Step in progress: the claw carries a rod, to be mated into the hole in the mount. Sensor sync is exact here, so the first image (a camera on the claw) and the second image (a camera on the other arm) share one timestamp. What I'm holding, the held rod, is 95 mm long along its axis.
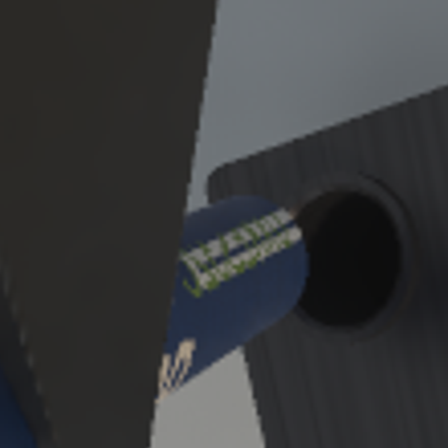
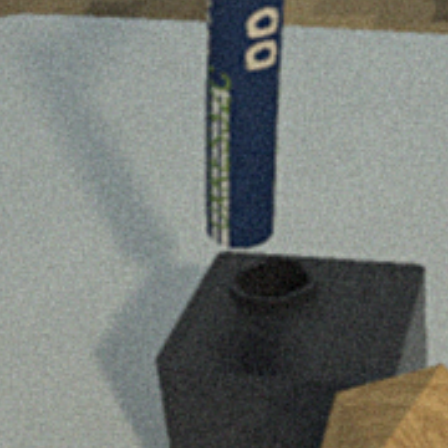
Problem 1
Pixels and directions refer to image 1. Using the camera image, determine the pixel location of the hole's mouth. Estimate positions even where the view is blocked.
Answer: [338, 259]
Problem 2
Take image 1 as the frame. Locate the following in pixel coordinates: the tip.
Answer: [247, 262]
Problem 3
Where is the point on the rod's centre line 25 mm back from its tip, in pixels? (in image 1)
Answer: [184, 296]
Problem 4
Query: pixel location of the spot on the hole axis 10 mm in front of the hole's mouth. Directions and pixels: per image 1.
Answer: [305, 259]
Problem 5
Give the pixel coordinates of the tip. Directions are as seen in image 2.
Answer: [240, 227]
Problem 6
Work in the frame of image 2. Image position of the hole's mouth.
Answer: [272, 277]
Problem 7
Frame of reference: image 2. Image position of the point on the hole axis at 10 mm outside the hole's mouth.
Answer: [269, 237]
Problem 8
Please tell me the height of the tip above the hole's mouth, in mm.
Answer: 11.2 mm
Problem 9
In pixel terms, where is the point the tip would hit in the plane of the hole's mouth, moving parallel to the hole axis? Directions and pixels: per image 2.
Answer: [244, 271]
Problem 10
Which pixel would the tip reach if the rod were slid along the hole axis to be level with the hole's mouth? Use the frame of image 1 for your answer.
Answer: [286, 262]
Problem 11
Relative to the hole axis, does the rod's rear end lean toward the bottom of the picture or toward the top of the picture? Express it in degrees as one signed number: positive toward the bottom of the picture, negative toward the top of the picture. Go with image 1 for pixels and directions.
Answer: 7.7
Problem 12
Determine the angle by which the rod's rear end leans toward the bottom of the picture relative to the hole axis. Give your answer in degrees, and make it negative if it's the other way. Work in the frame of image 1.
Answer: 7.7
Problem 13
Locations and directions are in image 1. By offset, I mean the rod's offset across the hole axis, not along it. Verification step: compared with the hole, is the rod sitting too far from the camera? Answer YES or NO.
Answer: YES
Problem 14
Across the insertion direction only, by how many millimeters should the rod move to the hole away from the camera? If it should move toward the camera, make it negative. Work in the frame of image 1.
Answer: -7.3 mm
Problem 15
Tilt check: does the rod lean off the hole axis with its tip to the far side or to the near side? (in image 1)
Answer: Far side
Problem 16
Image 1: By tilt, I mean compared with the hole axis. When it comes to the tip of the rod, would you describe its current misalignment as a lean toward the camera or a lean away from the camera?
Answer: Away
